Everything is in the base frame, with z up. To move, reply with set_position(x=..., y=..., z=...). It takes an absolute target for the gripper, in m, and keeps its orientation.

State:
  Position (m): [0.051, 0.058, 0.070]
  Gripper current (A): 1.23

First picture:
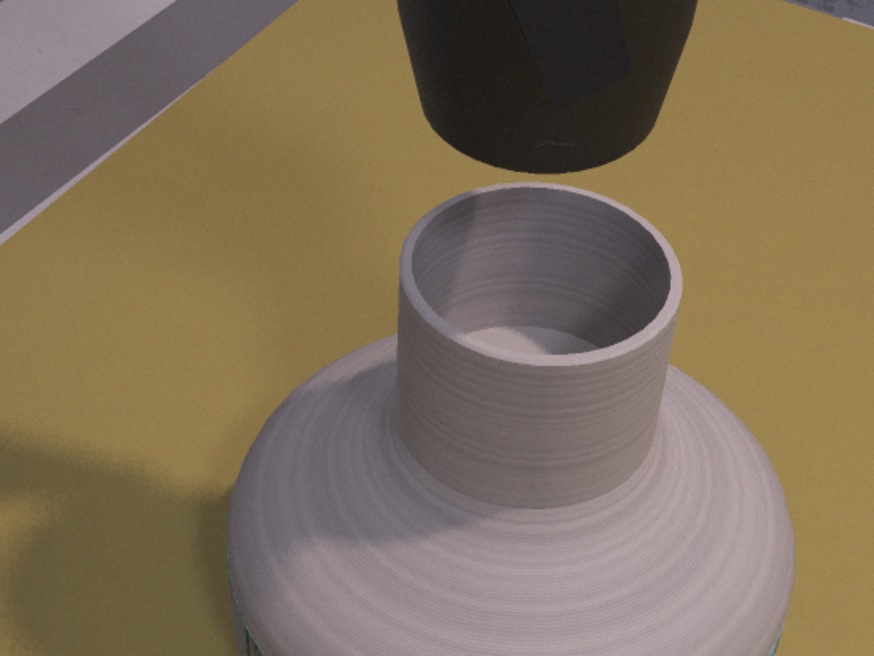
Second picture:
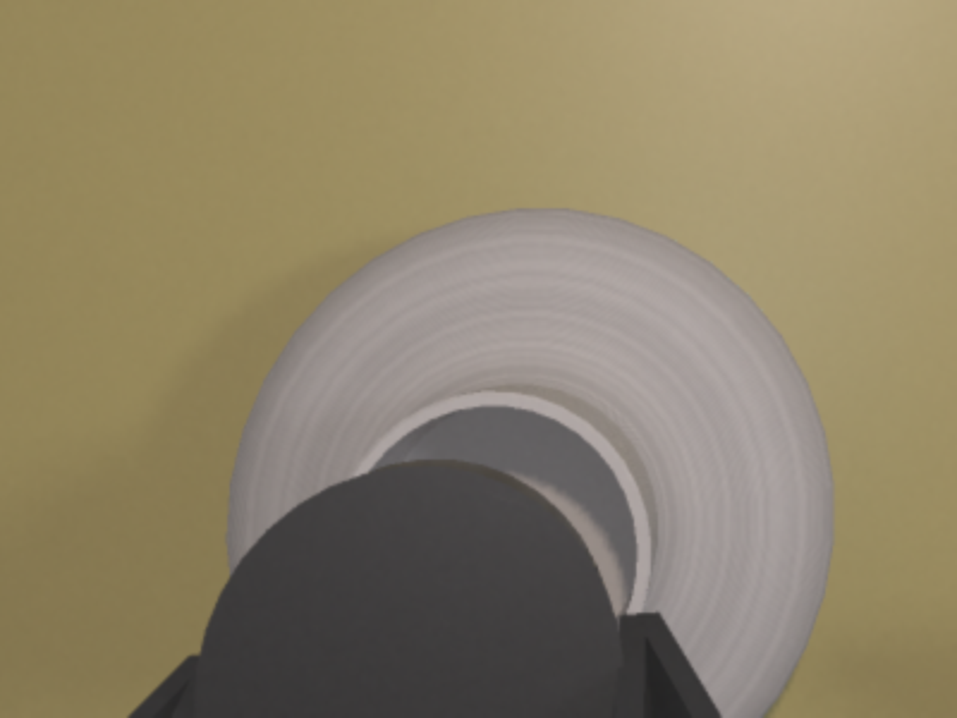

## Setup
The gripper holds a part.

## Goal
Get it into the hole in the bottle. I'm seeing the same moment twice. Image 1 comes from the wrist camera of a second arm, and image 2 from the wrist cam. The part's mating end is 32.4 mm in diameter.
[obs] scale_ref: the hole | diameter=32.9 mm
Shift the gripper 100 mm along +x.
set_position(x=0.151, y=0.058, z=0.070)
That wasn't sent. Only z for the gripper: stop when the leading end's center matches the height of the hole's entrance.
set_position(x=0.051, y=0.058, z=0.045)
